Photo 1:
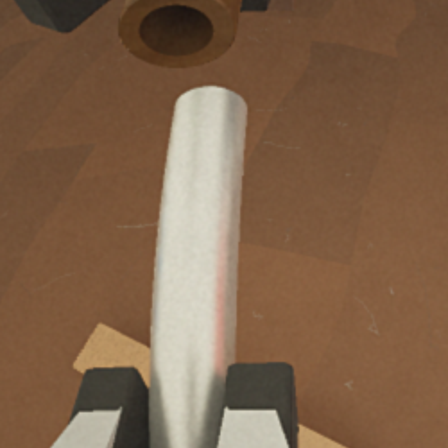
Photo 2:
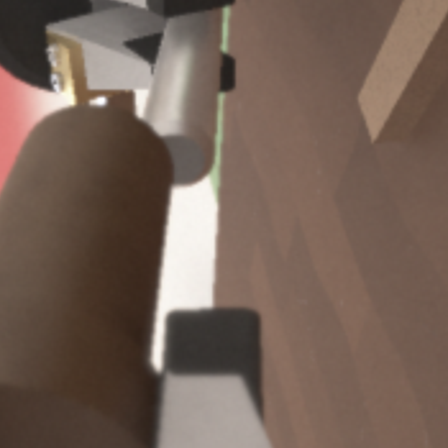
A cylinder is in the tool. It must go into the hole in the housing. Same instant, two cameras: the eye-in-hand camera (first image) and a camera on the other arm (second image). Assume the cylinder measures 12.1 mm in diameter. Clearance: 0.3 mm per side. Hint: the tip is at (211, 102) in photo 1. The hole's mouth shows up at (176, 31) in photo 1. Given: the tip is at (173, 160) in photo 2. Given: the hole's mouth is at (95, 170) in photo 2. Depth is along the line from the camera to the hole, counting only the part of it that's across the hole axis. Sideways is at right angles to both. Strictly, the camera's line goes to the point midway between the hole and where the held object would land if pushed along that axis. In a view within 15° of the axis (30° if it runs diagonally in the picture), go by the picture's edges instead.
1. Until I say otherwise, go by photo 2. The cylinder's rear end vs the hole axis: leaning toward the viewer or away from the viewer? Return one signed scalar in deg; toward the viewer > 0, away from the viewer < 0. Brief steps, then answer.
Tip at (173, 160)
50 mm back along its center line: (193, 38)
If it were straight, that would be at (192, 37)
The difference has a component of 0.5 px away from the viewer
At about 4.34 px/mm, that's 0.5 / 4.34 = 0.1 mm
Its rear end leans asin(0.1 / 50) = 0° that way
Answer: 0
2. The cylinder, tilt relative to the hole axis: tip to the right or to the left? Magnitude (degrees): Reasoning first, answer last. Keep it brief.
Tip at (173, 160)
50 mm back along its center line: (193, 38)
If it were straight, that would be at (192, 37)
The difference has a component of 1.1 px to the right
At about 4.83 px/mm, that's 1.1 / 4.83 = 0.2 mm
Its rear end leans asin(0.2 / 50) = 0° that way
Answer: 0°
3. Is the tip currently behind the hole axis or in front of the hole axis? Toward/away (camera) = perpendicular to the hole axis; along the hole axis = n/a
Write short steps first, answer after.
Photo 2: tip at (173, 160), hole at (95, 170)
Photo 1: tip at (211, 102), hole at (176, 31)
Let g be the gap along the axis, d the offset away from photo 2's camera, and s the offset to the right in photo 2
s ≈ 10.0 mm
In photo 2 it looks 4.5 mm out along the axis: 0.57 g - 0.82 d + 0.09 s = 4.5
In photo 1 it looks 8.7 mm across the axis (right is positive): 0.76 d + 0.64 s = 8.7
Solving: g = 10.7 mm, d = 3.0 mm
Answer: behind
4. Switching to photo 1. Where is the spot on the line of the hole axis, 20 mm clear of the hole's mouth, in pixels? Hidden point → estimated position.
(156, 117)
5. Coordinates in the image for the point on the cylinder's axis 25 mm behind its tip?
(198, 231)
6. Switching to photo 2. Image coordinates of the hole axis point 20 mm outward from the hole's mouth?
(118, 101)
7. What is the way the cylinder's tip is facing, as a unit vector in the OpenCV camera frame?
[0.00, 0.79, -0.62]
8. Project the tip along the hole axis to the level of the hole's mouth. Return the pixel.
(167, 203)
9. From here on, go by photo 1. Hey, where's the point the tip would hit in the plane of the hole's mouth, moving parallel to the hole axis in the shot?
(218, 60)
